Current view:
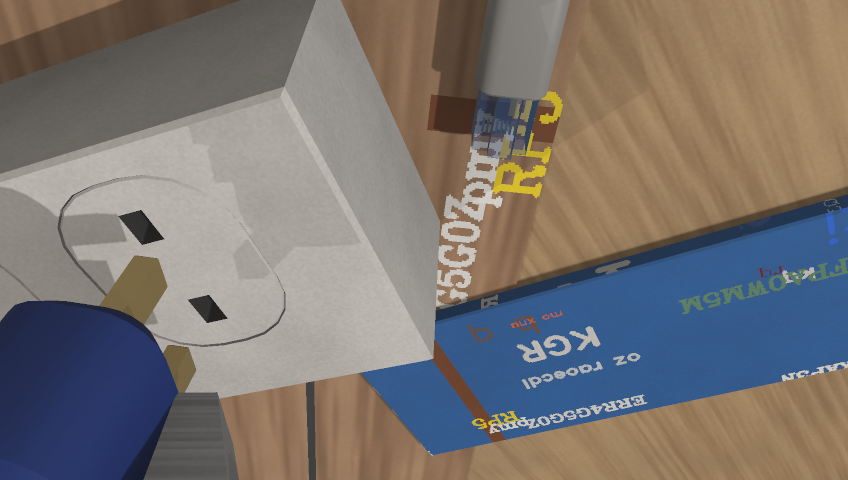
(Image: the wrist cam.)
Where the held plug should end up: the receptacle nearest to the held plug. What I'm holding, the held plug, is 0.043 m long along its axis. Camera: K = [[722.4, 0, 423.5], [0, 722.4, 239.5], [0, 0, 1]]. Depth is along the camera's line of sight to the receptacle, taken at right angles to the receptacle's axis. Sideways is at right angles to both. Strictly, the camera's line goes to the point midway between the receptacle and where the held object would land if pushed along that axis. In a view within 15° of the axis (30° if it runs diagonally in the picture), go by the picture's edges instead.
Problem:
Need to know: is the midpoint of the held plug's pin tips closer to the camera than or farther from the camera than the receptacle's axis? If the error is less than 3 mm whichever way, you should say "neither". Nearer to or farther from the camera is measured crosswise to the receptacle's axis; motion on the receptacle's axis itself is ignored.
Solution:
neither
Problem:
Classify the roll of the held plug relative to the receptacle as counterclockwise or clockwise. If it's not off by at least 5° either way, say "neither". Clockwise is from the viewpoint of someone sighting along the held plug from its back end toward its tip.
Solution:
clockwise
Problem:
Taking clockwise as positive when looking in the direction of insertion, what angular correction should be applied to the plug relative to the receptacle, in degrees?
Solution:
-20°
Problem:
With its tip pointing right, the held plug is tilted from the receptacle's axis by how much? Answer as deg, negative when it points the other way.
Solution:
+7
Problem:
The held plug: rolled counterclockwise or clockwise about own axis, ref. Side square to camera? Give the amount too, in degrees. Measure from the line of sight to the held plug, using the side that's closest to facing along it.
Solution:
32° counterclockwise
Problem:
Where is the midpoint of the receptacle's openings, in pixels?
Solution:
(176, 270)
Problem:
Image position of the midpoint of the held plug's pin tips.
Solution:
(169, 314)
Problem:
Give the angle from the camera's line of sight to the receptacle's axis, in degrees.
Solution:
49
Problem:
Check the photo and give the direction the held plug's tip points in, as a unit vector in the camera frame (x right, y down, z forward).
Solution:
[0.19, -0.66, 0.72]
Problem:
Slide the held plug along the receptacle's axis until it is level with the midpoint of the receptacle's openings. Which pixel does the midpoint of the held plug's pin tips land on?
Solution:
(188, 266)
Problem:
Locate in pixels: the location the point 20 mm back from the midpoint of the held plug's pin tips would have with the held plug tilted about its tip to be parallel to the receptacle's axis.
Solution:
(127, 415)
